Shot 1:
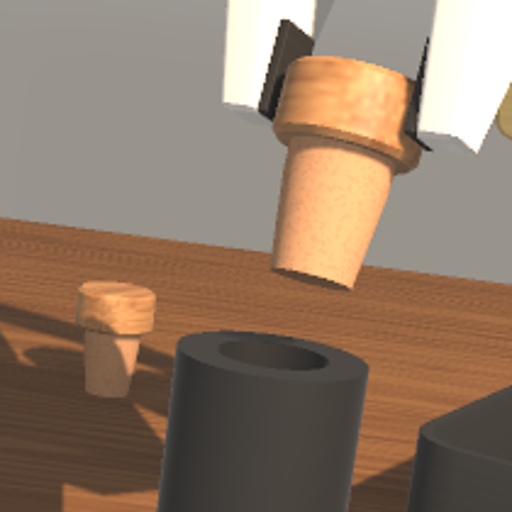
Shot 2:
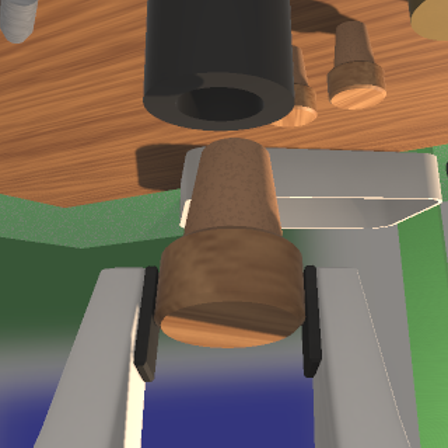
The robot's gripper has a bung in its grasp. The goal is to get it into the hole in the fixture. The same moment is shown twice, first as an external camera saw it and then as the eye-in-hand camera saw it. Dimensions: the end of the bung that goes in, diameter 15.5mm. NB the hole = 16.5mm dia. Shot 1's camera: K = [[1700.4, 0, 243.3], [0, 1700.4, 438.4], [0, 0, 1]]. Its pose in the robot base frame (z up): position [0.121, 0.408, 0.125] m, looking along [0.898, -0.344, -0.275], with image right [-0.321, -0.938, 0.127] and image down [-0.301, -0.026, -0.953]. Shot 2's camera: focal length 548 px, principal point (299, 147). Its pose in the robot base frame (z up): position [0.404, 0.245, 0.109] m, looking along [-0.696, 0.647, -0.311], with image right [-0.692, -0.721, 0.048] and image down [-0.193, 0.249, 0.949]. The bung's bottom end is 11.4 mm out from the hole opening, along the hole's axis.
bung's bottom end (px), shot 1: (310, 279)
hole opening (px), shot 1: (273, 355)
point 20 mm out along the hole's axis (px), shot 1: (291, 217)
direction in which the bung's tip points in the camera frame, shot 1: [-0.25, 0.97, -0.02]
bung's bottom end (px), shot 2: (235, 158)
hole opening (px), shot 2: (220, 105)
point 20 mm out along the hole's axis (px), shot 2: (220, 210)
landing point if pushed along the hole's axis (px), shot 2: (234, 98)
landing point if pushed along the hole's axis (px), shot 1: (299, 356)

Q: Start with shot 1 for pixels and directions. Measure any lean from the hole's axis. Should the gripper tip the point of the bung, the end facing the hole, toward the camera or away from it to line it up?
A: Away from it

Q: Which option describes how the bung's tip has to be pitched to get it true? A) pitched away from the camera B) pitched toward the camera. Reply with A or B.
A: A

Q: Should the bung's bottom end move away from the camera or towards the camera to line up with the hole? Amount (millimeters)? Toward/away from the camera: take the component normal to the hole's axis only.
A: towards, 1.4 mm

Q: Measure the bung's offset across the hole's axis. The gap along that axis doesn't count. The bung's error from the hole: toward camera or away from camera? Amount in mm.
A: Away from camera, 1.4 mm.

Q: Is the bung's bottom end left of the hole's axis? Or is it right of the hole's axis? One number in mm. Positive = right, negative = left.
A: 3.8

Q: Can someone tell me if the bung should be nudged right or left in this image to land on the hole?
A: It should be nudged left.

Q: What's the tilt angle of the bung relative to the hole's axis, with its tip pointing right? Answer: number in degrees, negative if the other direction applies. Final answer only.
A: -7
